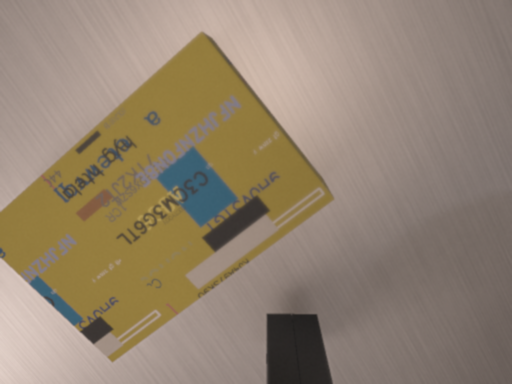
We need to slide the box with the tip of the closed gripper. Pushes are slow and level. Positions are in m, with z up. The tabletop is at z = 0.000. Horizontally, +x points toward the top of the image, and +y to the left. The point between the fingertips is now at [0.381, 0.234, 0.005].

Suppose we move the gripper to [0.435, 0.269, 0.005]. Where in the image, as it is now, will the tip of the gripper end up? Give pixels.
[171, 171]

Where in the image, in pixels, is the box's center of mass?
[161, 204]

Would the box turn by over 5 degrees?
Yes.
